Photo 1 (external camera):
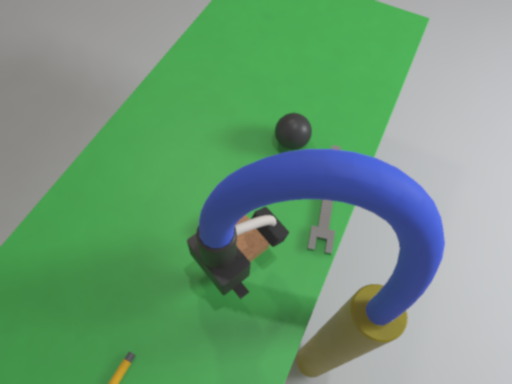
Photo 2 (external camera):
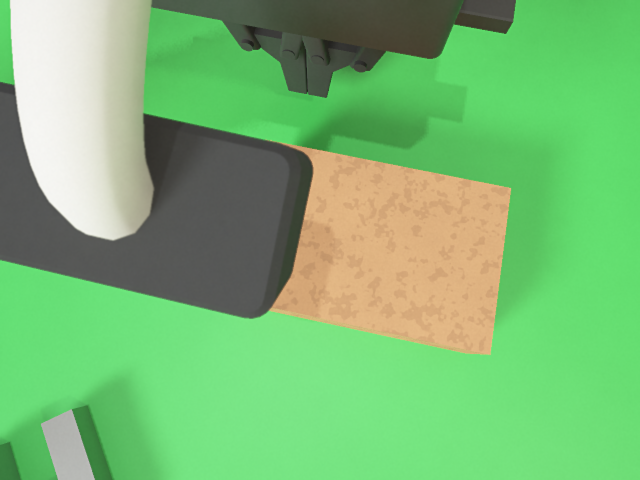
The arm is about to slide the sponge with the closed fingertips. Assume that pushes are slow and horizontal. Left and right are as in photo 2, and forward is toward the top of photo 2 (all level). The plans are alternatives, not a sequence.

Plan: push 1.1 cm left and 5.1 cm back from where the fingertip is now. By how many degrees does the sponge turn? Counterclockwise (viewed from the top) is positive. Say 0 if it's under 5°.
19

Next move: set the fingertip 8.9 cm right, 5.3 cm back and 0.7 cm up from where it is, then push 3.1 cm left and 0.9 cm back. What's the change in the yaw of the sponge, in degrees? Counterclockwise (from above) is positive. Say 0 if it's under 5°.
0

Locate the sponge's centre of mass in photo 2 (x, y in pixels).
[367, 248]

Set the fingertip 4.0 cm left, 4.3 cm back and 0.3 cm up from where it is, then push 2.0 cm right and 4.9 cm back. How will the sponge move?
It slides, and turns counterclockwise by about 25° (seen from above).

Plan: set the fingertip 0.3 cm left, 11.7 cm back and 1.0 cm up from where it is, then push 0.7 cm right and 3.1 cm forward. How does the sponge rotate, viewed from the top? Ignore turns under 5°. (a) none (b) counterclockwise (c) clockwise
c

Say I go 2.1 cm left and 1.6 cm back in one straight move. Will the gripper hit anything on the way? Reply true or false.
false

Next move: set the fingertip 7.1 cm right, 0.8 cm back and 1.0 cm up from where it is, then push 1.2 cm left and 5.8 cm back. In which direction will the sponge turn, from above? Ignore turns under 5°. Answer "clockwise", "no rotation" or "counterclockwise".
clockwise

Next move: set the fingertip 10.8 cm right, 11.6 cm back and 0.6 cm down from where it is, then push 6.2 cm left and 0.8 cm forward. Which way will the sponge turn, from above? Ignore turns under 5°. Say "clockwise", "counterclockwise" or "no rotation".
clockwise

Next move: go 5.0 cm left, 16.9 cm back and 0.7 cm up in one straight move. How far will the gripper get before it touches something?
About 2.8 cm

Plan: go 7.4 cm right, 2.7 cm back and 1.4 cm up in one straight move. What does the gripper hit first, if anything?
Nothing
